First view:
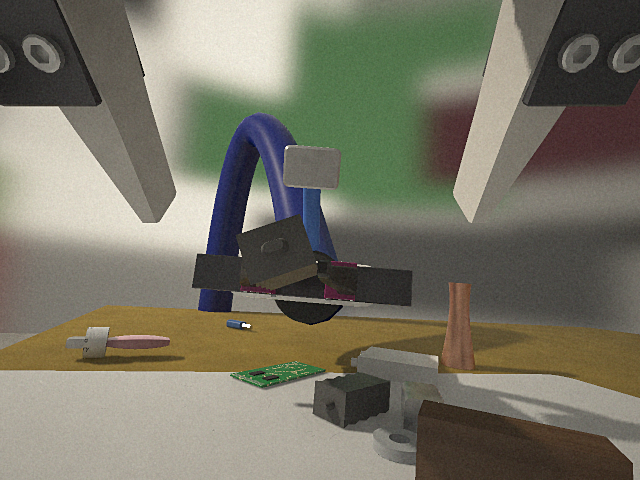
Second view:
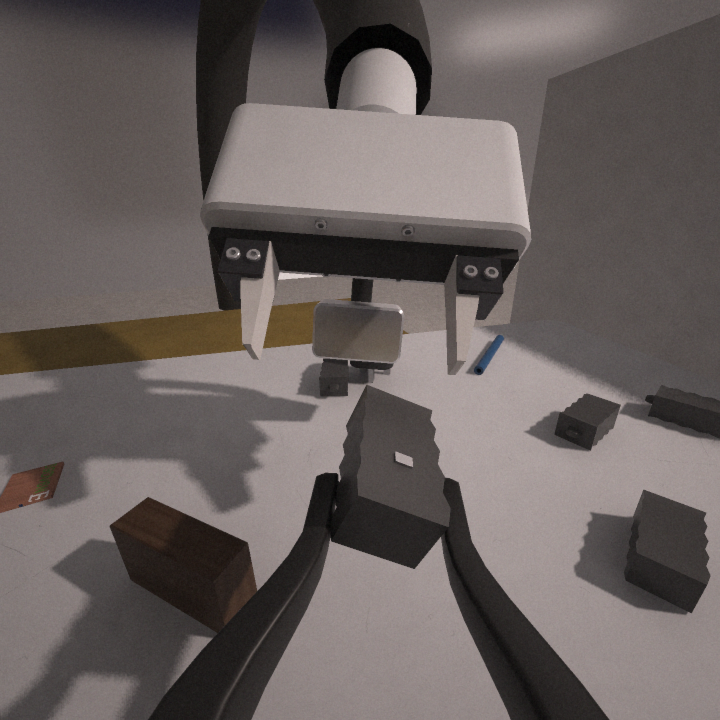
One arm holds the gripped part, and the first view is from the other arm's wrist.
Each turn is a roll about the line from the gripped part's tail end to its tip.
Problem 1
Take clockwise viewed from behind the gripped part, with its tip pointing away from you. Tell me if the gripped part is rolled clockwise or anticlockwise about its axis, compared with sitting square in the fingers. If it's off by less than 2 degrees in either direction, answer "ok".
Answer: clockwise

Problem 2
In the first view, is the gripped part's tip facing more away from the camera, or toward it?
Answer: toward
